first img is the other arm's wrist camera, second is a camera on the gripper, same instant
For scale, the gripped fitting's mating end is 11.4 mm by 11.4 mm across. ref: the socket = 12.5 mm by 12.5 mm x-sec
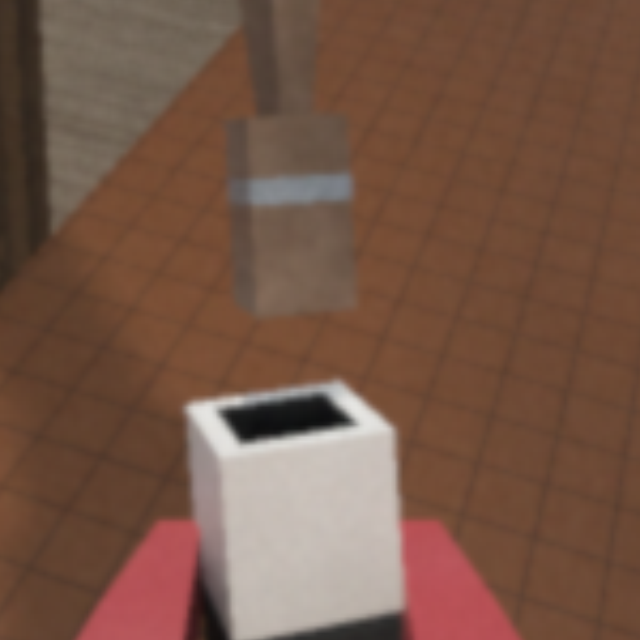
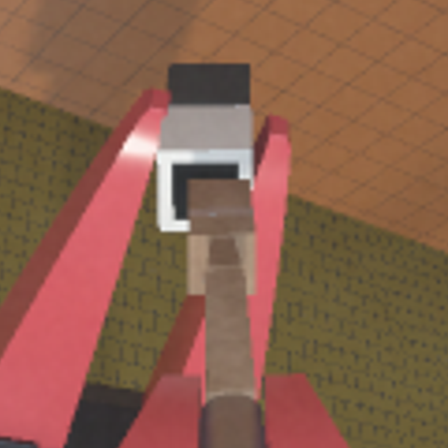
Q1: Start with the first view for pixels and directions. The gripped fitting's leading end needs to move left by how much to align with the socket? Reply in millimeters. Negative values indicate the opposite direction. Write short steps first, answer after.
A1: Tip at (294, 307), socket at (284, 416)
Gap along the axis ≈ 11.2 mm
Pushed straight in, it lands at (300, 403)
Its miss has a component of 16.6 px right
Scale that way ≈ 8.89 px/mm
Offset = 16.6 / 8.89 = 1.9 mm
So: 1.9
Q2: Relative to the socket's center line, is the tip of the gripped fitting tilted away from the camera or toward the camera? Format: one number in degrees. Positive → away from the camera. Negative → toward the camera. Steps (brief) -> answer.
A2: If it were straight, the gripped fitting would be seen about 77° from end-on
It's seen about 82° from end-on
Its tail end leans 82 - 77 = 5° away from the camera, so its tip points toward the camera
So: -5
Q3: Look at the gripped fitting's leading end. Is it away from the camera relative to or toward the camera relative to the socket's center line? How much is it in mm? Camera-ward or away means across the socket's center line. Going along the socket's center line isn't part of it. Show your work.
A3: The first view: tip at (294, 307), socket at (284, 416)
The second view: tip at (219, 205), socket at (205, 191)
Let g be the gap along the axis, d the offset away from the first view's camera, and s the offset to the right in the first view
s ≈ 1.9 mm
In the first view it looks 12.0 mm out along the axis: 0.95 g + 0.32 d = 12.0
In the second view it looks 2.4 mm out along the axis: 0.51 g - 0.84 d + 0.17 s = 2.4
Solving: g = 11.2 mm, d = 4.3 mm
So: 4.3 mm away
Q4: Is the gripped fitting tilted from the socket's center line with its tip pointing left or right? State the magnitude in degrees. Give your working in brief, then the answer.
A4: Tip at (294, 307)
30 mm back along its center line: (280, 43)
If it were straight, that would be at (276, 43)
The difference has a component of 4.0 px right
At about 8.88 px/mm, that's 4.0 / 8.88 = 0.5 mm
Its tail end leans asin(0.5 / 30) = 1° that way, so its tip points left
So: 1° left
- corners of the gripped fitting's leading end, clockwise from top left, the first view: (237, 305), (325, 297), (354, 309), (259, 318)
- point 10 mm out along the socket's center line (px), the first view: (278, 328)
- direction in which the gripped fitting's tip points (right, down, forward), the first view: [0.05, 1.00, 0.00]
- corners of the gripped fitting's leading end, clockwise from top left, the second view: (190, 179), (247, 178), (247, 230), (190, 232)
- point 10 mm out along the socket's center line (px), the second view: (204, 219)
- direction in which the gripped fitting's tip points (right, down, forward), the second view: [-0.05, -0.27, 0.96]
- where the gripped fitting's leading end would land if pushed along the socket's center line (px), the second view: (219, 175)
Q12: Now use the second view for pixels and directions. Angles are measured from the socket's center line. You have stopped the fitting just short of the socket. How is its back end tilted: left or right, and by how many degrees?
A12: Right, 2°
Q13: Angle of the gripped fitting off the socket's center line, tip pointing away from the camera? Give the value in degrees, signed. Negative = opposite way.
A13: 5
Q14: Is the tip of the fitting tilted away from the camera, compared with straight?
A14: Yes
